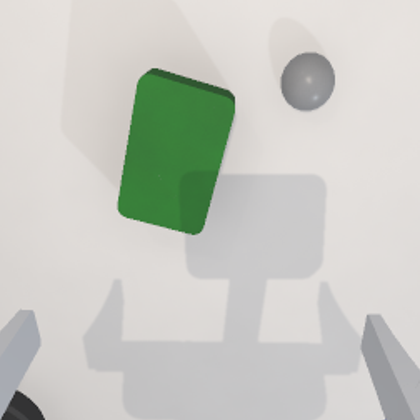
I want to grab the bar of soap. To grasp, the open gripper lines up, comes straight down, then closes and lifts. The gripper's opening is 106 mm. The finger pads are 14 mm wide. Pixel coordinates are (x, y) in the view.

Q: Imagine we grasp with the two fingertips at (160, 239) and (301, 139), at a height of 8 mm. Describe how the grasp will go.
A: It slips out as the fingers close.
